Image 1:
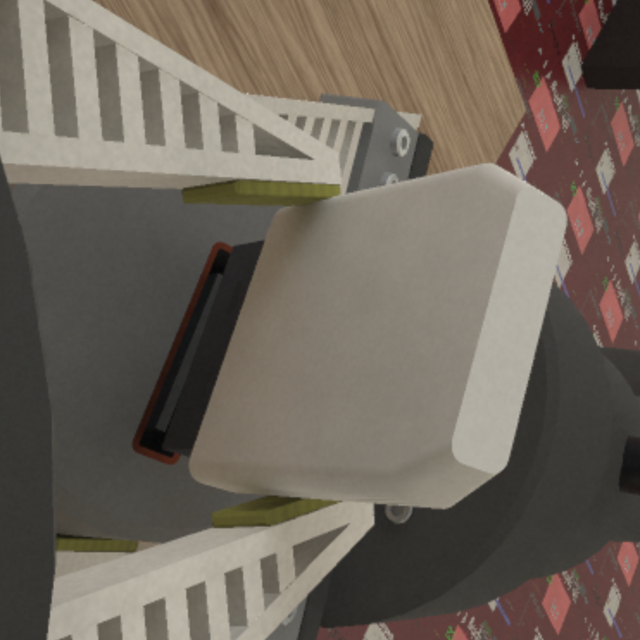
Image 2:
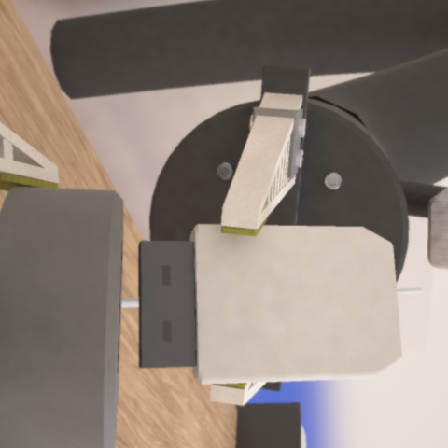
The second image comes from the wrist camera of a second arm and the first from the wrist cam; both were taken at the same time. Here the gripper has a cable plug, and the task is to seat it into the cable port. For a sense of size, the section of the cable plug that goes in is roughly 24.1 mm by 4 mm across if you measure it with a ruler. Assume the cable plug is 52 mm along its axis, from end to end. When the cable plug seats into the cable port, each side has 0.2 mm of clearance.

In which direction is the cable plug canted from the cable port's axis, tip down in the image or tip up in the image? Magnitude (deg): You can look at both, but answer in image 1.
0°
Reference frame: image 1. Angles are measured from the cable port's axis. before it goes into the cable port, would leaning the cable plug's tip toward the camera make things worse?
no
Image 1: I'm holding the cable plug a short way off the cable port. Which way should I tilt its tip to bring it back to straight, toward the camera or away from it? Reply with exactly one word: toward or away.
toward
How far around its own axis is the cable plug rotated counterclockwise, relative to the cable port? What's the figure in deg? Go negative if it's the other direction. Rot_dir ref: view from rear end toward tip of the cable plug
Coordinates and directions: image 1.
+4
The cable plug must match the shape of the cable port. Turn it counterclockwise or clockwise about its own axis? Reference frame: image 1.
clockwise
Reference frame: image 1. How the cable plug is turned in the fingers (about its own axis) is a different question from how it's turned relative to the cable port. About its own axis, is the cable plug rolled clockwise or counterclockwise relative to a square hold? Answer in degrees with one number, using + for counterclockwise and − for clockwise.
-26
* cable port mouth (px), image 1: [196, 350]
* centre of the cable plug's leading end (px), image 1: [213, 349]
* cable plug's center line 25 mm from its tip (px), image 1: [335, 340]
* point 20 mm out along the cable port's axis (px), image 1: [300, 340]
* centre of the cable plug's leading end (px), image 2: [139, 304]
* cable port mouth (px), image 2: [119, 304]
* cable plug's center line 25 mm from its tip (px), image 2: [264, 302]
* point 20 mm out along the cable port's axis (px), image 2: [223, 306]
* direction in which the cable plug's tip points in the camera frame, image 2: [-0.98, -0.01, -0.21]
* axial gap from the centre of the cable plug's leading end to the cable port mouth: 3.6 mm
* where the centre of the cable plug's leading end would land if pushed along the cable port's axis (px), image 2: [119, 303]
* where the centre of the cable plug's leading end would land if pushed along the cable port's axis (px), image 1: [195, 351]
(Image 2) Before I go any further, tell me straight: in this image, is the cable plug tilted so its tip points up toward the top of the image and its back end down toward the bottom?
No
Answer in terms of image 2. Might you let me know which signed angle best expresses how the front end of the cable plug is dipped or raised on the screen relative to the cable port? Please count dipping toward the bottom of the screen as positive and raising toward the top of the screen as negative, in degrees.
+2°
